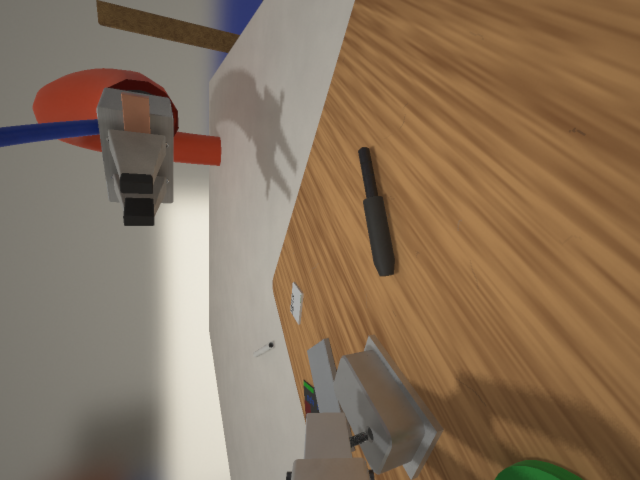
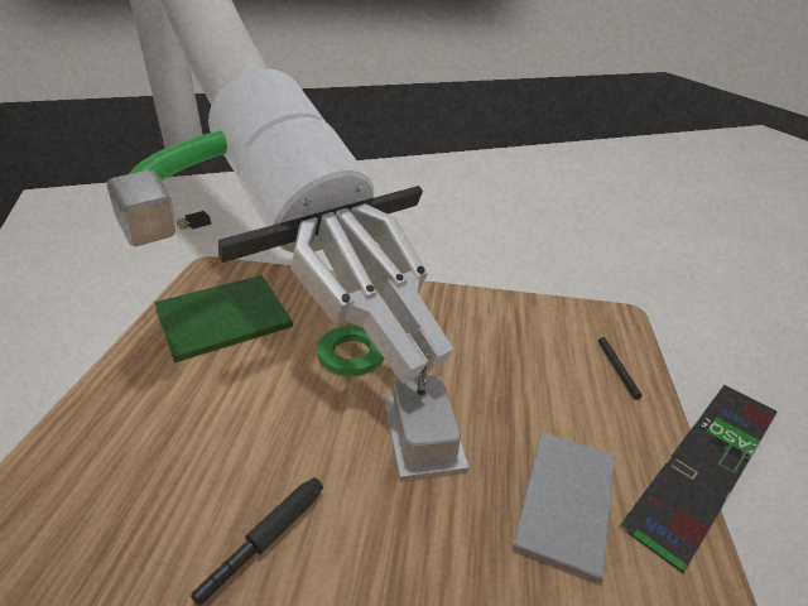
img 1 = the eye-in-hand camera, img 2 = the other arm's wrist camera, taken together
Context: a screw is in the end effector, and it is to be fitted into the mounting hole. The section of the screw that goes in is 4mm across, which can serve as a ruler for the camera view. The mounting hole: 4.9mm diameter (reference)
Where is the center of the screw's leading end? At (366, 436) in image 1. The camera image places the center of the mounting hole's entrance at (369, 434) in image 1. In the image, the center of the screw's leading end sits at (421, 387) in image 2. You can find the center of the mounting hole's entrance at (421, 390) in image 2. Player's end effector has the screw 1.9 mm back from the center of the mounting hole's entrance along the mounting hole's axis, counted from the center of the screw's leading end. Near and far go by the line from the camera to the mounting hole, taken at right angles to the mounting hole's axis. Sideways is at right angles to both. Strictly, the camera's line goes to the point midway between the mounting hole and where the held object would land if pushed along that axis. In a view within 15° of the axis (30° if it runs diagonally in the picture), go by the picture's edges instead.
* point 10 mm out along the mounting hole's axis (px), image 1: (350, 440)
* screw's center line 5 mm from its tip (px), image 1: (356, 439)
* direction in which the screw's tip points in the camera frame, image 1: [0.90, -0.06, 0.43]
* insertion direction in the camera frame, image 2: [-0.03, 0.81, 0.58]
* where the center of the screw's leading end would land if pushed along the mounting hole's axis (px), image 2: (420, 390)
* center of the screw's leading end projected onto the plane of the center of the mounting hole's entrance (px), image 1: (369, 434)
